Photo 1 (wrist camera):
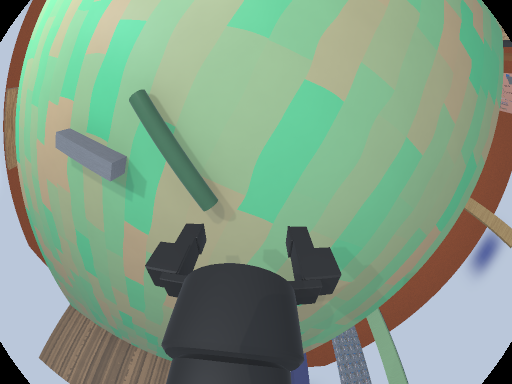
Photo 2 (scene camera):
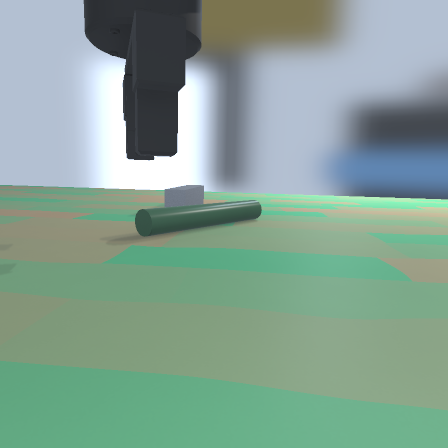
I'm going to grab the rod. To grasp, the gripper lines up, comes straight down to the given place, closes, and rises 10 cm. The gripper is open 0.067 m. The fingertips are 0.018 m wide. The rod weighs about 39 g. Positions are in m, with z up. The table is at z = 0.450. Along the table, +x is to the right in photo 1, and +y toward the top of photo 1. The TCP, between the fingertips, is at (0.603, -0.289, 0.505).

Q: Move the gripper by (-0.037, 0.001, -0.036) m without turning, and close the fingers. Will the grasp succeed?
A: No
